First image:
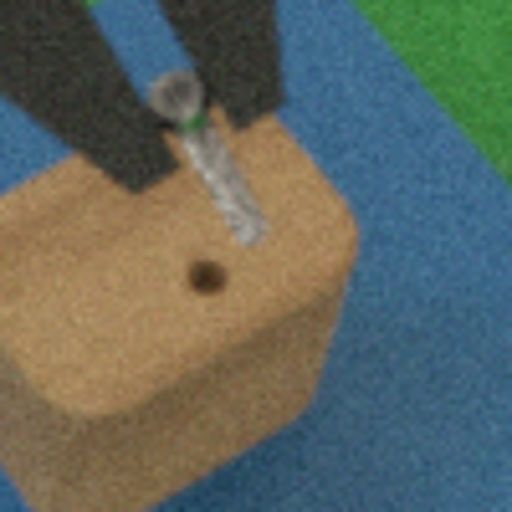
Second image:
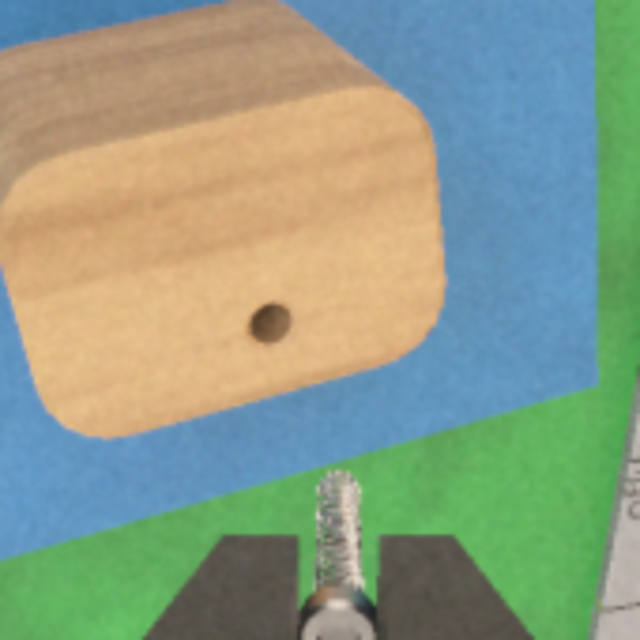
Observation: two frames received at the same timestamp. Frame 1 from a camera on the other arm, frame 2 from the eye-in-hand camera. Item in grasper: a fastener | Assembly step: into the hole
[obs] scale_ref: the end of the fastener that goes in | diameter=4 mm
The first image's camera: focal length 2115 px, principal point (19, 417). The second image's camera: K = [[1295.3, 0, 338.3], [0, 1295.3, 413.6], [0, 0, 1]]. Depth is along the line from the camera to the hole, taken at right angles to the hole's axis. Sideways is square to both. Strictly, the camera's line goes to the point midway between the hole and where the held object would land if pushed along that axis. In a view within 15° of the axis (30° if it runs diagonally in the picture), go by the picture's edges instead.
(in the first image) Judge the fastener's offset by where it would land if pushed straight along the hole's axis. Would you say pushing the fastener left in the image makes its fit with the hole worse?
No

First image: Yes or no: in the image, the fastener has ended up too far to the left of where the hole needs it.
No

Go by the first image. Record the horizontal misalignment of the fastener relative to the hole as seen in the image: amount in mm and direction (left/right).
4.1 mm right

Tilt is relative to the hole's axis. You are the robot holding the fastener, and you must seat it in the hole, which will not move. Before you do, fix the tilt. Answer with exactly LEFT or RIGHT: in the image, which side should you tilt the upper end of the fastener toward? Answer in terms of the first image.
RIGHT

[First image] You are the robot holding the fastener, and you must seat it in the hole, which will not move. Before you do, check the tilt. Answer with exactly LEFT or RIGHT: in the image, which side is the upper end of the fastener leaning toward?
LEFT

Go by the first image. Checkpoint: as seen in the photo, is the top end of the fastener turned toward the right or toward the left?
left

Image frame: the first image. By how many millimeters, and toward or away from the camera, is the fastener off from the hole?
5.4 mm toward the camera.

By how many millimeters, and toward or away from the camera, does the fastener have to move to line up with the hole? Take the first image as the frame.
5.4 mm away from the camera.
